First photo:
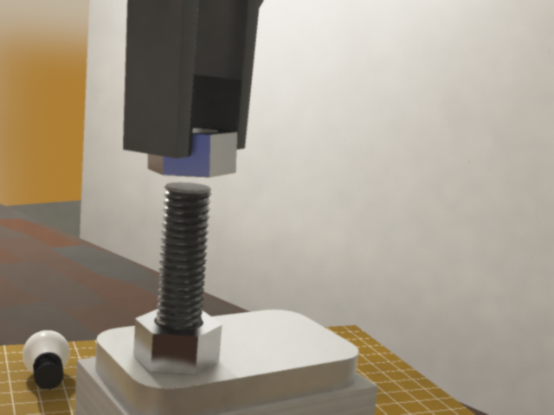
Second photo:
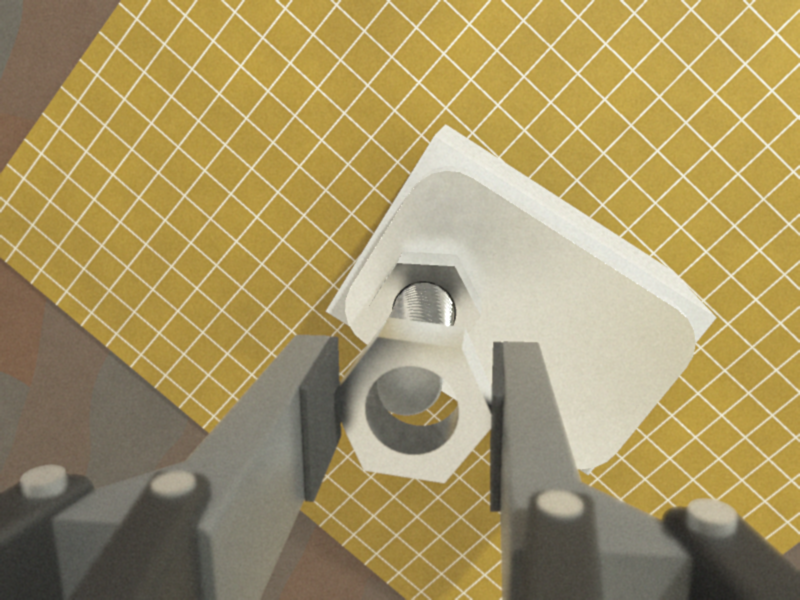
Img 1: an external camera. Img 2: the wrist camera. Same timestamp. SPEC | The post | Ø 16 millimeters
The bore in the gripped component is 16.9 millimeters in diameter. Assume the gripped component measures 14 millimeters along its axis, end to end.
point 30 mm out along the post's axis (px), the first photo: (194,94)
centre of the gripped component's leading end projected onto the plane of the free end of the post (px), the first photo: (190,184)
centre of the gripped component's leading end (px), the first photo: (191,171)
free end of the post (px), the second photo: (404,381)
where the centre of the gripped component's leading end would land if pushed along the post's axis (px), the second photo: (421,376)
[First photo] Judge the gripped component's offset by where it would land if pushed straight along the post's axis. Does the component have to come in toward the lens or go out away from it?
in
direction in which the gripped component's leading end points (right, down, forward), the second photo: [0.13, -0.23, 0.96]
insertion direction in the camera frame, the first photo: [-0.09, 0.98, 0.19]
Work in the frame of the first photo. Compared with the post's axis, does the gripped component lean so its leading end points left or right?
right
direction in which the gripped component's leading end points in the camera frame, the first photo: [-0.04, 0.98, 0.18]
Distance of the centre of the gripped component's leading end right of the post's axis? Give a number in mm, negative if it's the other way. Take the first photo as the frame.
1
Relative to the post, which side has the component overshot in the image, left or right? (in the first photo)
Right
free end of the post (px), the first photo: (188,186)
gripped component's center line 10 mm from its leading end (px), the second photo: (413,403)
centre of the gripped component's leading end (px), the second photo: (419,385)
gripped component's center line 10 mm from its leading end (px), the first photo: (192,141)
